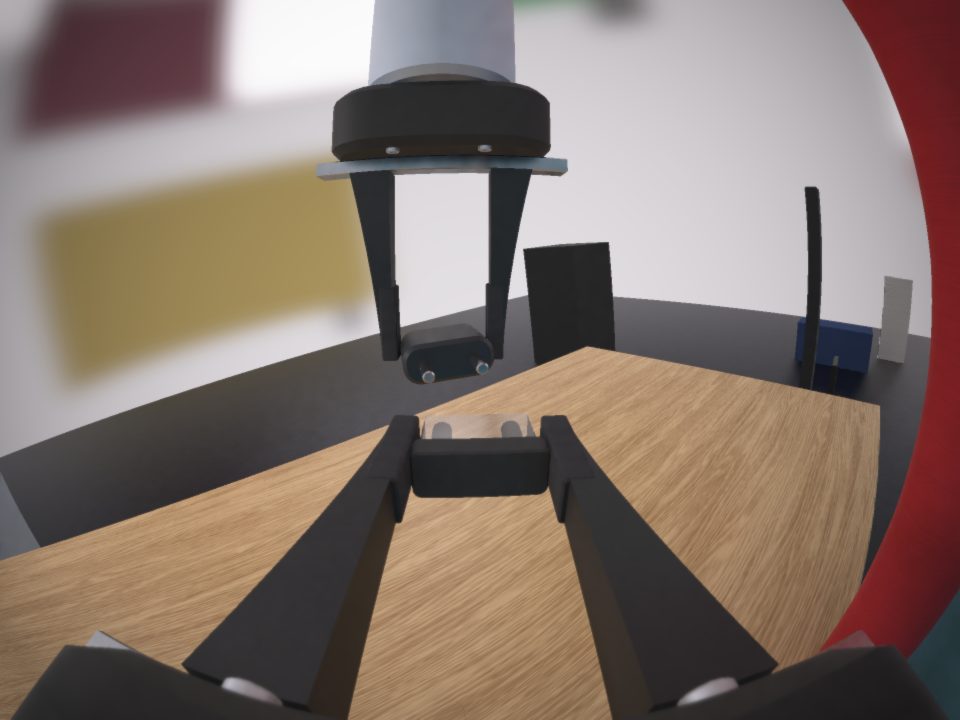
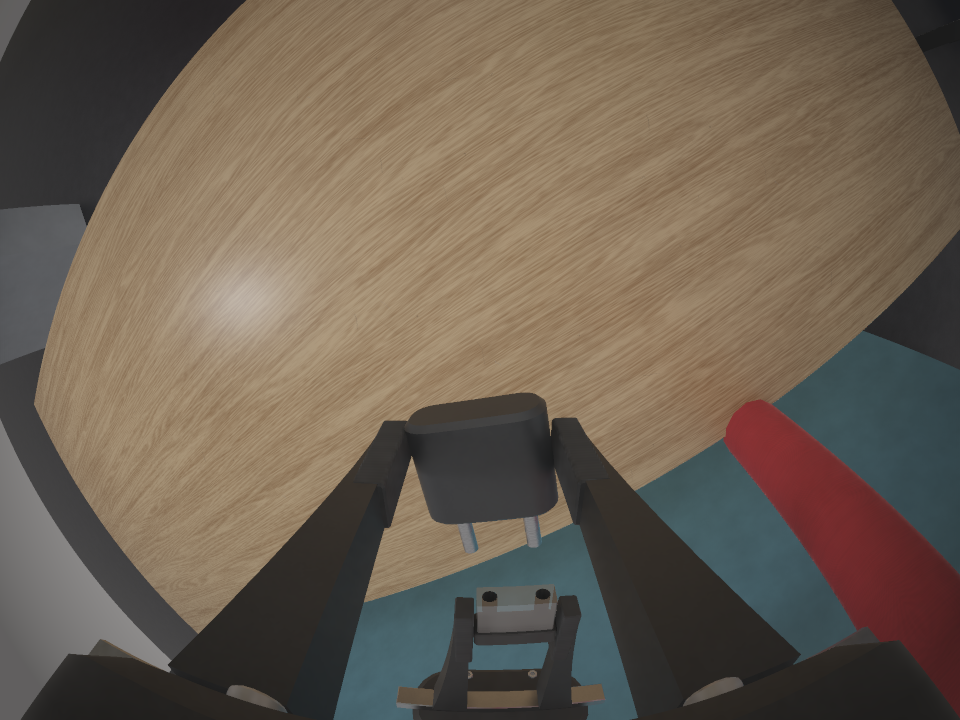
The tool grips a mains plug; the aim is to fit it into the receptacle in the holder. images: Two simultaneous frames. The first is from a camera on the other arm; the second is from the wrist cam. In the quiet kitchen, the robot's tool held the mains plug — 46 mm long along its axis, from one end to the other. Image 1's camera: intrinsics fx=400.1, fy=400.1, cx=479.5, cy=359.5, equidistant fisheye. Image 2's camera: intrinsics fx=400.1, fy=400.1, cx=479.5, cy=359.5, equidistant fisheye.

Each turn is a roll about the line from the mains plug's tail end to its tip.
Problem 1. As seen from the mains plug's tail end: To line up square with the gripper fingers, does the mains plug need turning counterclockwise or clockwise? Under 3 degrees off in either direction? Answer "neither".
Counterclockwise
